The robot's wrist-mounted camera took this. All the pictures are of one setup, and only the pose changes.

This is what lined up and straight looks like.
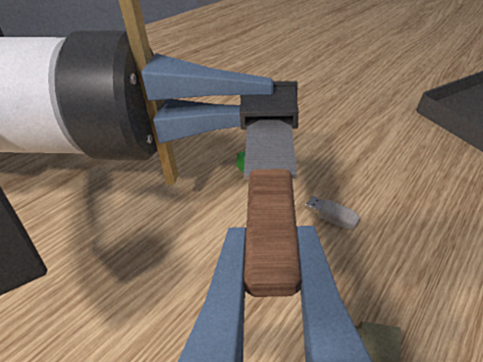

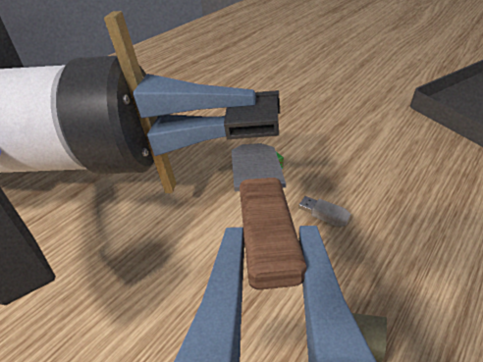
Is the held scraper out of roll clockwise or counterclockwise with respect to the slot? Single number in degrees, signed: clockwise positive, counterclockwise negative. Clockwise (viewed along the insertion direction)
4
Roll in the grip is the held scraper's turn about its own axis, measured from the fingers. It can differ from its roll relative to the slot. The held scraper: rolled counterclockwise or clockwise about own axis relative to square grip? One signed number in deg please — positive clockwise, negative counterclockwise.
0
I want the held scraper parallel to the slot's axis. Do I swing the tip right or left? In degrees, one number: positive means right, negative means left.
5
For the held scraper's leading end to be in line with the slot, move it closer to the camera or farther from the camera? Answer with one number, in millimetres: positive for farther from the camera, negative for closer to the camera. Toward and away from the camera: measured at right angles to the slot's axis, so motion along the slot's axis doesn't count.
-2.0
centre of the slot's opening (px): (251, 130)

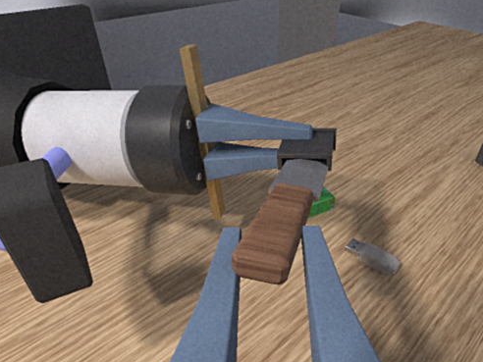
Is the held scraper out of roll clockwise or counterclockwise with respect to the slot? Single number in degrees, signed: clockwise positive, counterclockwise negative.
7
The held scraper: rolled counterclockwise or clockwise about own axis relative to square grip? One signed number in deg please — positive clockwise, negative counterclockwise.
6
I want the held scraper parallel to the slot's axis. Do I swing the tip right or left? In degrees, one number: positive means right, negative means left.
-5
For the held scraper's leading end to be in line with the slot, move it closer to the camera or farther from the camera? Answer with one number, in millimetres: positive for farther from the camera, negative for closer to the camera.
1.9
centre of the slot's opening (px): (304, 162)

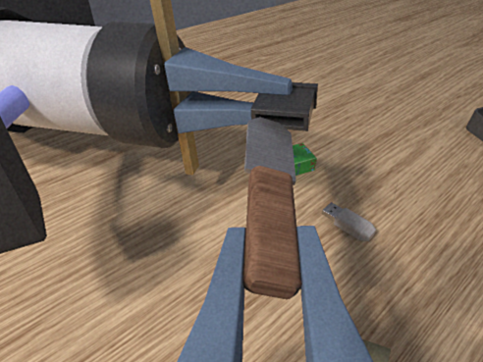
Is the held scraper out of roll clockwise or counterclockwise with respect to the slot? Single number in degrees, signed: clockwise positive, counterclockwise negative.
19
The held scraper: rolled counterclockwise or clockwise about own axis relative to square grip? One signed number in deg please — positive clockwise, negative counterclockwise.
19
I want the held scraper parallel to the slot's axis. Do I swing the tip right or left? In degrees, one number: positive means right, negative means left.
11
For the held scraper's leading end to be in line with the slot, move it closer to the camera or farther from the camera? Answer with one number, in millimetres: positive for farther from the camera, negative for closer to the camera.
-1.8
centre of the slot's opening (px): (279, 120)

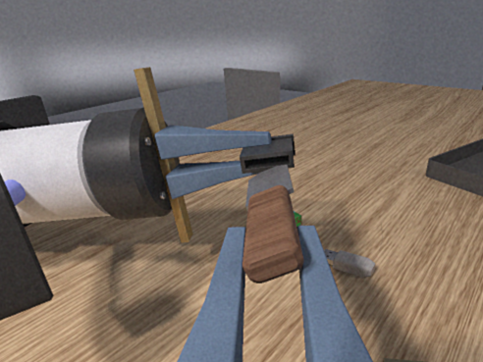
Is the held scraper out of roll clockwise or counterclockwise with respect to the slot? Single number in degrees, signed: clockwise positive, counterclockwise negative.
-15
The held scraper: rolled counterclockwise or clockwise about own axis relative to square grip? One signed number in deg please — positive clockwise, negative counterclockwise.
-21
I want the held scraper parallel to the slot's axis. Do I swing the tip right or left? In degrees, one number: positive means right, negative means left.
2
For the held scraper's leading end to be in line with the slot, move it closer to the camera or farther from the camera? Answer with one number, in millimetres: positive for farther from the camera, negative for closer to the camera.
-3.6
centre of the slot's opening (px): (267, 162)

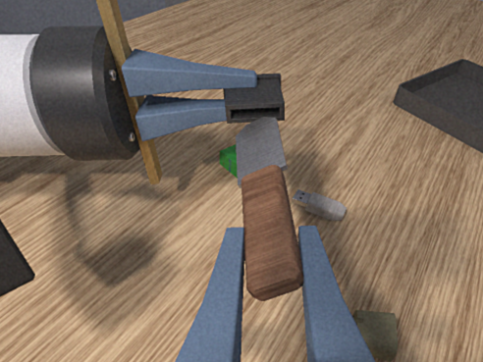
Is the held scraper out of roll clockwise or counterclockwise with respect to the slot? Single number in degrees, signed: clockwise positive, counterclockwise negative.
-23
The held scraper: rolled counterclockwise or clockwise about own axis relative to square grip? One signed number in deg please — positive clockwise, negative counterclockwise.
-23
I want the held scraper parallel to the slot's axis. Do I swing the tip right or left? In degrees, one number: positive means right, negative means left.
0
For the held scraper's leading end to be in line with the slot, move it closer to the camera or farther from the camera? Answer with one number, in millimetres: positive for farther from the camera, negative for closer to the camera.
-3.7
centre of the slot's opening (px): (255, 113)

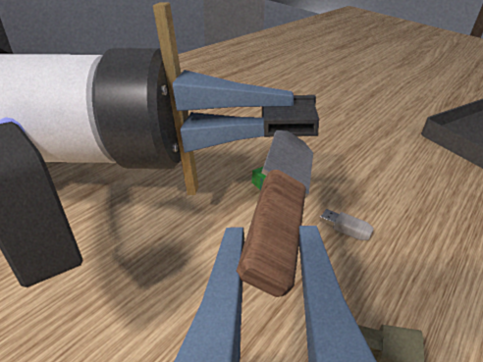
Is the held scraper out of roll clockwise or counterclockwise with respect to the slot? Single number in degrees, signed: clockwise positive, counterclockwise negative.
30
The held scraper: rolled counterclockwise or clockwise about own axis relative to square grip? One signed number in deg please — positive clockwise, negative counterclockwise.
30
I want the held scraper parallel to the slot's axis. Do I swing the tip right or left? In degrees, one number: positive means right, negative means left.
-8
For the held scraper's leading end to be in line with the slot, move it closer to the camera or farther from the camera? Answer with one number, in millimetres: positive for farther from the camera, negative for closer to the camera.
-1.5
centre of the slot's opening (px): (291, 128)

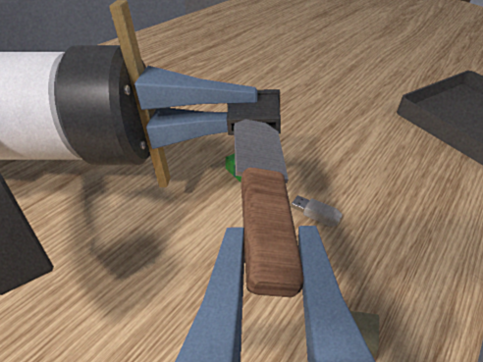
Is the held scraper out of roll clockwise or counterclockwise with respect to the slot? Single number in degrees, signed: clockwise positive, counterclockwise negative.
15
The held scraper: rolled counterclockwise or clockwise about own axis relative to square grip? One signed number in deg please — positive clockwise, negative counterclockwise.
15
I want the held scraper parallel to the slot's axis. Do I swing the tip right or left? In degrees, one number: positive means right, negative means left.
3
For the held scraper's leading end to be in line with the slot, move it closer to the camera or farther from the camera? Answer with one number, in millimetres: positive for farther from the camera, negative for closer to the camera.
10.2
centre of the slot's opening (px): (254, 127)
